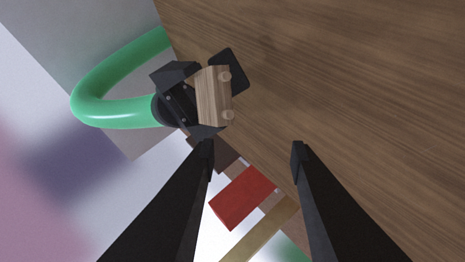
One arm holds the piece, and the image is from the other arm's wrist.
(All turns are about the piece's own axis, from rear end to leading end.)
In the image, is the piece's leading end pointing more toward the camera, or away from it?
Toward
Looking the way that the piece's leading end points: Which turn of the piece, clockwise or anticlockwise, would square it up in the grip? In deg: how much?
Clockwise, 28 degrees
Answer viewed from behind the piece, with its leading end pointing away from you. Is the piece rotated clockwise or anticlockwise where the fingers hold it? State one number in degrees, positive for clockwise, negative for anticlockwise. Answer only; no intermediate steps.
-28
